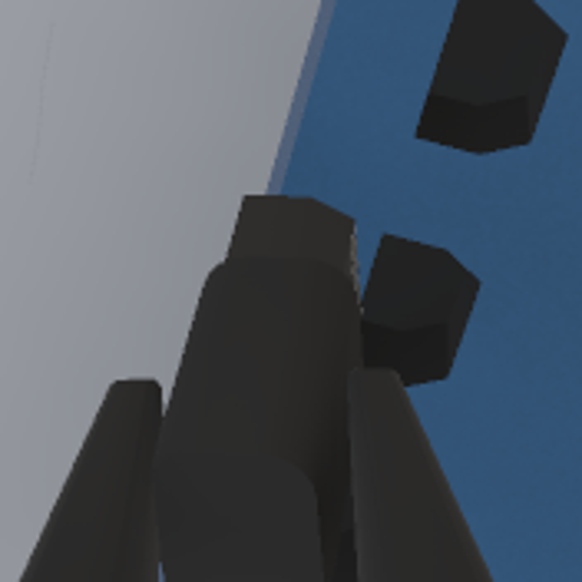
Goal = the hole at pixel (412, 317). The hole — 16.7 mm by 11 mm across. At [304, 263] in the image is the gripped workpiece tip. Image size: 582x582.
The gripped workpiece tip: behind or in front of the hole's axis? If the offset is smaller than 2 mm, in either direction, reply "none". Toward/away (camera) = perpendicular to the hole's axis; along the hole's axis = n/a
in front

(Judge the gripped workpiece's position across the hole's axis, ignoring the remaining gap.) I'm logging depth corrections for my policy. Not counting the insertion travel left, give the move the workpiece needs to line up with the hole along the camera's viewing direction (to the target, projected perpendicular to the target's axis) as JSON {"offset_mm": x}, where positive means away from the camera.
{"offset_mm": 9}

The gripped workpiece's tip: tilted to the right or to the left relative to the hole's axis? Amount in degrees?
right, 4°

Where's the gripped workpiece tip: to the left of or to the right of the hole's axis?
left

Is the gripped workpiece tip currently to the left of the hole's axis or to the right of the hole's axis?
left

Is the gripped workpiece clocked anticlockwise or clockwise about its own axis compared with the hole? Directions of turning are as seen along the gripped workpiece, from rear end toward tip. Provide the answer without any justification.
anticlockwise

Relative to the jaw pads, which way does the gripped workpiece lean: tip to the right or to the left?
right

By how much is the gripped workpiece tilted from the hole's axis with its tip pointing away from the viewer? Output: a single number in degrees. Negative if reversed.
-10

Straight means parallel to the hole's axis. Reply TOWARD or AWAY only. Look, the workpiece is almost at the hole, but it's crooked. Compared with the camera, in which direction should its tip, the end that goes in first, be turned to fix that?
AWAY

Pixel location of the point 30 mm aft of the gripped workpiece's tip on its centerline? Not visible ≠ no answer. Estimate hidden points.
[255, 472]

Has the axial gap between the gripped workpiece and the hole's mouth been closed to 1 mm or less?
no

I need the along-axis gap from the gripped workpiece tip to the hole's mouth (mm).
8 mm

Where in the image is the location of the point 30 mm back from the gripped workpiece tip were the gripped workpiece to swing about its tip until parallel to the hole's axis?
[282, 427]

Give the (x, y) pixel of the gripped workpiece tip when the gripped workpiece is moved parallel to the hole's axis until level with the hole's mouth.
[309, 227]
